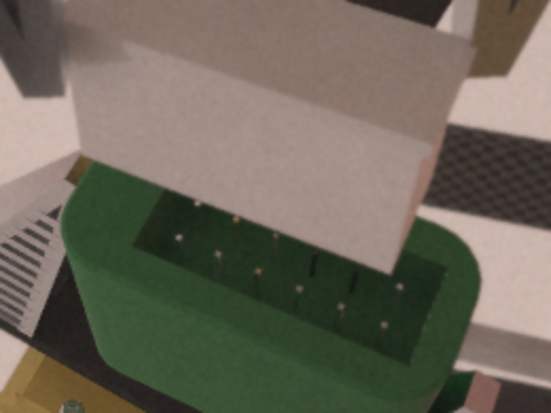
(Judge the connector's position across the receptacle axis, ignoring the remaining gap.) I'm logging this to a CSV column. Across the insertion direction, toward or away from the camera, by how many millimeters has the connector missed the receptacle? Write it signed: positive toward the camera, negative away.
-1.9
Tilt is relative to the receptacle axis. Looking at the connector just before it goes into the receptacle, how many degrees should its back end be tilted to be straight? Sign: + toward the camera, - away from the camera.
+8°
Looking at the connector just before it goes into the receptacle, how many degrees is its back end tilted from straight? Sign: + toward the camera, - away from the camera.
-8°
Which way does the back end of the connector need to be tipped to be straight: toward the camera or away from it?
The back end needs to be tipped toward the camera.
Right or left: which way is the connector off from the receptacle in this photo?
It's off to the left.
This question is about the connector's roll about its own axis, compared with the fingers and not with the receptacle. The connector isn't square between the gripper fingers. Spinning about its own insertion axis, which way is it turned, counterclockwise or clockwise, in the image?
clockwise
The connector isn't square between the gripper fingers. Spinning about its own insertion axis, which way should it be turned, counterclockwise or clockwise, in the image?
counterclockwise
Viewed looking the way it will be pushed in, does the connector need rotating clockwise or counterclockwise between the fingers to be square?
counterclockwise
